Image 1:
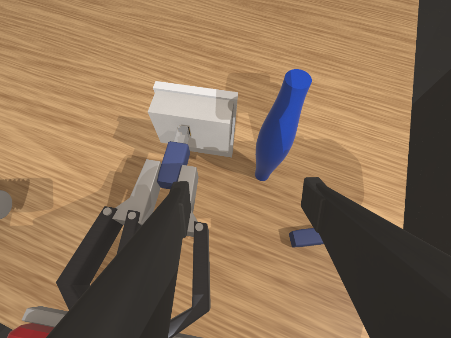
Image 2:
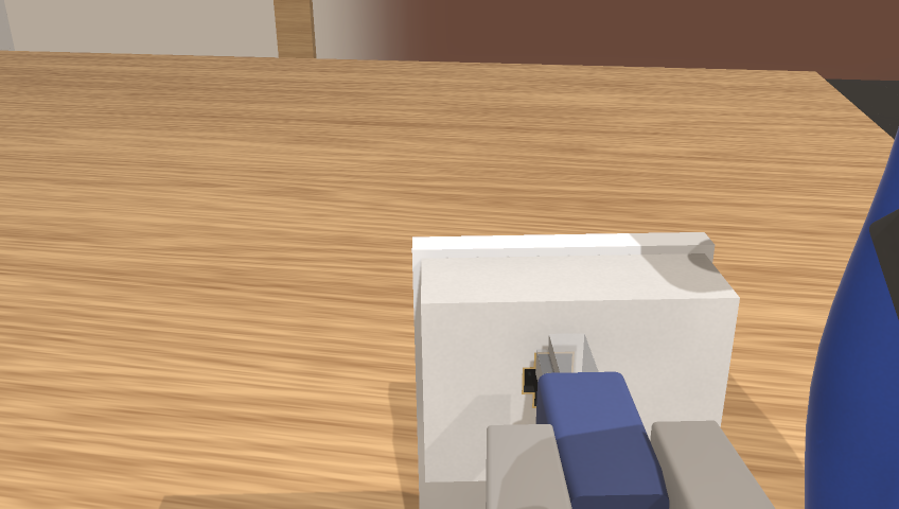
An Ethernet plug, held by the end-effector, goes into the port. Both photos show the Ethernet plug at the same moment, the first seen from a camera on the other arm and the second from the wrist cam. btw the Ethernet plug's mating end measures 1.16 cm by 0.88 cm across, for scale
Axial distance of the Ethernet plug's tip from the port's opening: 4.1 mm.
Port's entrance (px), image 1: (185, 130)
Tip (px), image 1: (184, 130)
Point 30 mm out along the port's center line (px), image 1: (175, 164)
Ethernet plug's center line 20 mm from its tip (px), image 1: (178, 153)
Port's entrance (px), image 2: (553, 380)
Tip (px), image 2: (564, 359)
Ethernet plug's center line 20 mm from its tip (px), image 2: (583, 422)
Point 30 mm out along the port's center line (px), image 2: (579, 480)
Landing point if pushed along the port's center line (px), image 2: (561, 348)
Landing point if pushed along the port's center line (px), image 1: (185, 125)
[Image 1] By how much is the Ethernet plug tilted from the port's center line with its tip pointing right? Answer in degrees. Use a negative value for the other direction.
0
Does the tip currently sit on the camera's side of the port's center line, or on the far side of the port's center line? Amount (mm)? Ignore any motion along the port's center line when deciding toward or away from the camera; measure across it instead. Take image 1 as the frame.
7.1 mm to the camera's side
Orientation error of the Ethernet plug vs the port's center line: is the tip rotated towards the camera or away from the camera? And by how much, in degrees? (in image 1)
0 degrees
